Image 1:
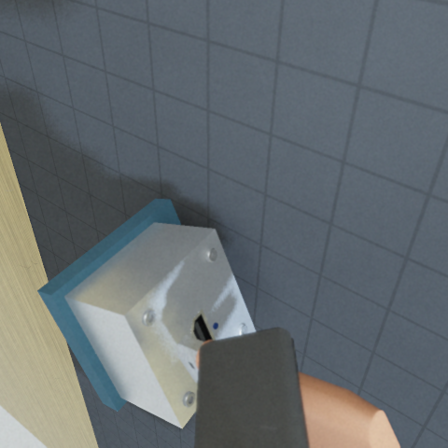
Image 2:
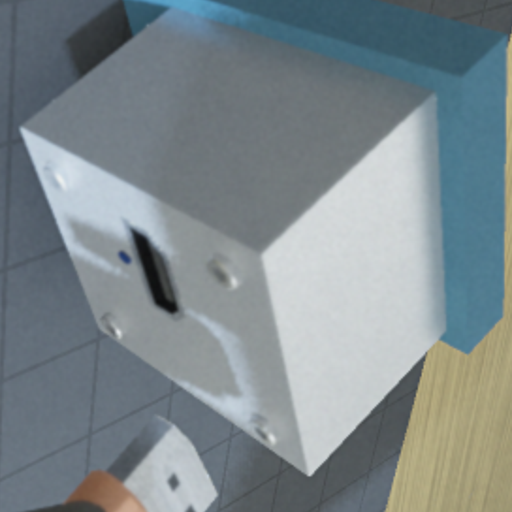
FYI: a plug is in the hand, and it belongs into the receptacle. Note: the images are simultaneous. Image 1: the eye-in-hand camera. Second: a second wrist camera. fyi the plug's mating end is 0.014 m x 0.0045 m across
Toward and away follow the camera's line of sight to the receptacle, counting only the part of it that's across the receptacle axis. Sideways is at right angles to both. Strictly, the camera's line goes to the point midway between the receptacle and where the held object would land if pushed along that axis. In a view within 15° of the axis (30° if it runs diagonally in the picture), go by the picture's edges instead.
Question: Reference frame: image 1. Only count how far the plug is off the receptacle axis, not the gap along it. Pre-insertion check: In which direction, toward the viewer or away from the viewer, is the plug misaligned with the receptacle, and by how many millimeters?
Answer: Toward the viewer, 16 mm
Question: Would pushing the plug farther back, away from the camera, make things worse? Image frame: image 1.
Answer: No
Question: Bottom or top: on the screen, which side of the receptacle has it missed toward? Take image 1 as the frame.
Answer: bottom
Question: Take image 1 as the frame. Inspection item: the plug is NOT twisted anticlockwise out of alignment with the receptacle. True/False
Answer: False
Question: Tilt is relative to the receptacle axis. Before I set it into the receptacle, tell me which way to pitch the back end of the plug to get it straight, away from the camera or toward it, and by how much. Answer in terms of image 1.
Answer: Away from the camera by 4°
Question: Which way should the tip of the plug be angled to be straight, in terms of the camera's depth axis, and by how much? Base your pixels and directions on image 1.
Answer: Toward the camera, 4°
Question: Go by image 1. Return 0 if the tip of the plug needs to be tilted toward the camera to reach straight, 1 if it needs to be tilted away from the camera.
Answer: 0
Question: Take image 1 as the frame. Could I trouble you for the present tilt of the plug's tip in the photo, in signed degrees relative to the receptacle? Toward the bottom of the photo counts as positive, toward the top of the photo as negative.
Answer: -2°
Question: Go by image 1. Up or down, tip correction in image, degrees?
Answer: Down 2°
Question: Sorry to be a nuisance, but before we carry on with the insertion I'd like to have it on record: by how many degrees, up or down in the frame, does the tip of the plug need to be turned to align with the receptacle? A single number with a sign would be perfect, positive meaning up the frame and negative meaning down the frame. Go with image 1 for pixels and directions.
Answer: -2°
